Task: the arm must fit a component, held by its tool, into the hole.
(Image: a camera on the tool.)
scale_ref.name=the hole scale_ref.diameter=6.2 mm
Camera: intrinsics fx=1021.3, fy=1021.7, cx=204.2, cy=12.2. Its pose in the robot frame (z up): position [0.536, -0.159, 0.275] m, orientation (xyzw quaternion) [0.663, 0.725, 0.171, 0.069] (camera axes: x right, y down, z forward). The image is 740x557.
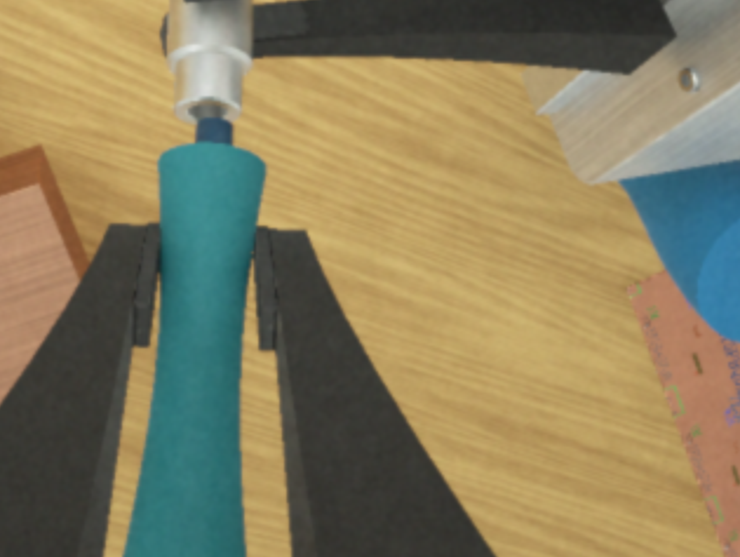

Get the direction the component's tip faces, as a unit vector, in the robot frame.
[-0.62, 0.10, -0.78]

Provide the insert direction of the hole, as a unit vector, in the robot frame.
[-0.66, 0.05, -0.75]

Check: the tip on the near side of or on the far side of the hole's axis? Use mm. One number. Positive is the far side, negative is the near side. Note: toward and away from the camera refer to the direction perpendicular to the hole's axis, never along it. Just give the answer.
-0.8

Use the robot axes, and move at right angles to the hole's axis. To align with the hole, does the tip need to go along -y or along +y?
-y

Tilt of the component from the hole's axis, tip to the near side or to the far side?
Far side

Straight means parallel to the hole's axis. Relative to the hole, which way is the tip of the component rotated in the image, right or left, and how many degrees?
Right, 2.1 degrees

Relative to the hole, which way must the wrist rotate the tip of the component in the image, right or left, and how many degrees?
Left, 2.1 degrees

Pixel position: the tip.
(215, 125)

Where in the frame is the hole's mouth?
(207, 113)

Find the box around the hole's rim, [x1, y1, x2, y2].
[187, 105, 227, 121]

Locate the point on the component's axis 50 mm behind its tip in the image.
(190, 485)

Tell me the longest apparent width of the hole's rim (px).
40 px

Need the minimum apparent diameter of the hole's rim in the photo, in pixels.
16 px

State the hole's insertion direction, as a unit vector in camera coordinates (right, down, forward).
[0.03, -0.87, 0.49]

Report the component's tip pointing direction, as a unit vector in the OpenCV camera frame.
[0.07, -0.84, 0.54]

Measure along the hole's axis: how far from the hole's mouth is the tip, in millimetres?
2.2 mm

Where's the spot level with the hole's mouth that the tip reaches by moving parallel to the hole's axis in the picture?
(215, 111)

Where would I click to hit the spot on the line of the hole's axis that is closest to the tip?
(207, 127)
